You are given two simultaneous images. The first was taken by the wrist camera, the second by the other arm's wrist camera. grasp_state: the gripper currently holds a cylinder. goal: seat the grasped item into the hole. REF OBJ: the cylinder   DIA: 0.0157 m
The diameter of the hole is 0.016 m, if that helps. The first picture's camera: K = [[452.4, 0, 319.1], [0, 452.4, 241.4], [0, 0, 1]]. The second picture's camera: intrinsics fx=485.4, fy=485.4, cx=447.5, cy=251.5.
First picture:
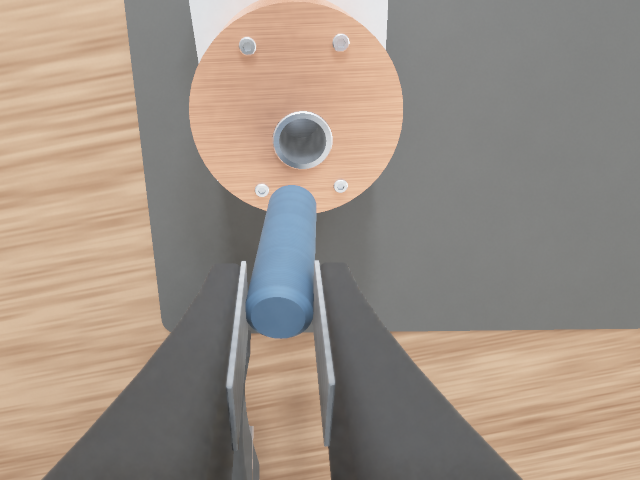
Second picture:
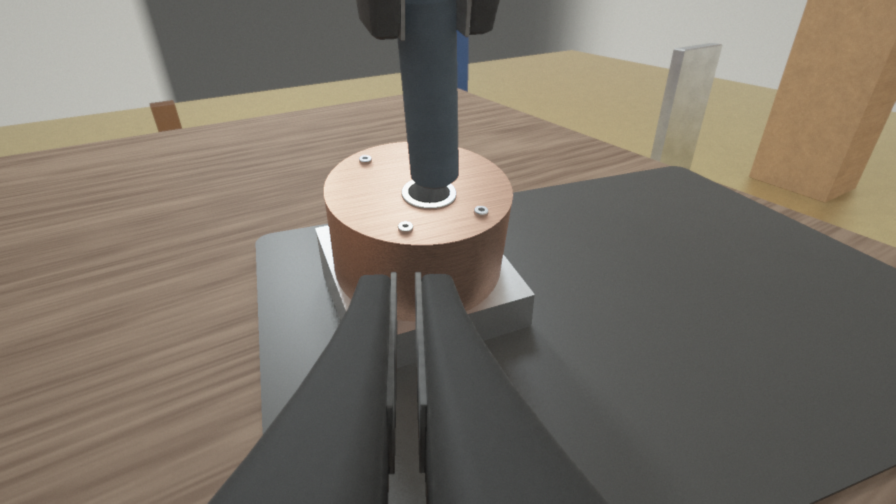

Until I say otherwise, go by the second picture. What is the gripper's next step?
Swing the cylinder's tail end 5° to the right, pivoting on its tip. Shift the cylinder 1.9 mm to the left and 16.1 mm further from the camera. Then slide it straight in.
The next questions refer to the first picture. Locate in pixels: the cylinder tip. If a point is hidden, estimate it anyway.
(292, 204)
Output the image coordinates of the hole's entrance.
(302, 141)
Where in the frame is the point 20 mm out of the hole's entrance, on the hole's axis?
(305, 164)
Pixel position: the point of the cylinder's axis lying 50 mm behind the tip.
(280, 302)
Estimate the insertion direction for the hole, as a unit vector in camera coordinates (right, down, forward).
[-0.08, -0.53, 0.84]
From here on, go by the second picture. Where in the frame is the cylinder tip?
(435, 178)
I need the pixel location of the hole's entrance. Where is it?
(429, 191)
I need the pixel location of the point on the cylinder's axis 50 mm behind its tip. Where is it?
(425, 12)
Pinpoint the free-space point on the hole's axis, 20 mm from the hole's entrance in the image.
(430, 142)
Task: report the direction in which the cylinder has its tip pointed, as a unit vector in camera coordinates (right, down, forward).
[0.03, 0.75, 0.66]
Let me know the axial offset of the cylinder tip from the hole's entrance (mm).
15.4 mm
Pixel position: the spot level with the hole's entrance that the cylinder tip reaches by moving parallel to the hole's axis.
(433, 217)
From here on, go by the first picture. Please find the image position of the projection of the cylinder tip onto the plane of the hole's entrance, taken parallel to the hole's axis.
(291, 184)
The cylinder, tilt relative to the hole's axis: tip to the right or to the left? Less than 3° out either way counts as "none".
right
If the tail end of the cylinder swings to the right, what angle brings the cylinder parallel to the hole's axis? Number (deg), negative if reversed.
5
